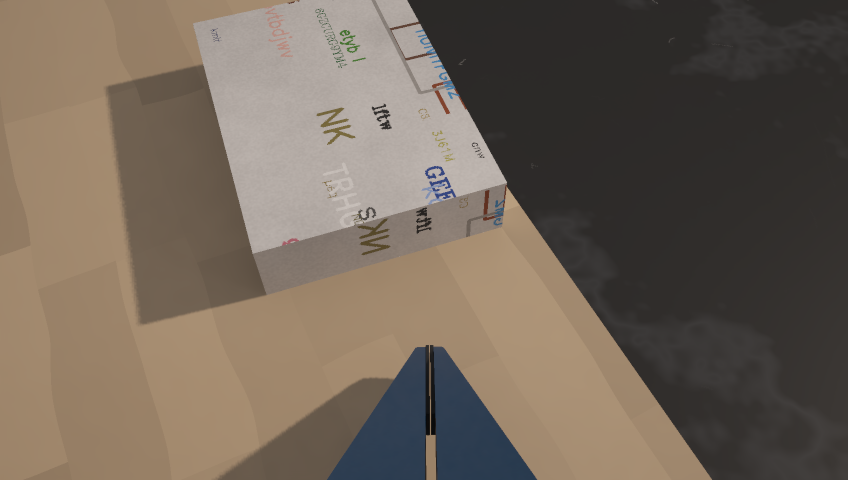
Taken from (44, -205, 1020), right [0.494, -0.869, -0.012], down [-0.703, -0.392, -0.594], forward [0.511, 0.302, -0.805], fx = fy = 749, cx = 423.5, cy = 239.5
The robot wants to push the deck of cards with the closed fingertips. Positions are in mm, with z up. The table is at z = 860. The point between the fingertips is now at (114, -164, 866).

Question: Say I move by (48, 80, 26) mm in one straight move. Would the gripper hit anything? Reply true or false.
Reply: true

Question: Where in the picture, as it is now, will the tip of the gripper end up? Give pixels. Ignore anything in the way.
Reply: (255, 36)
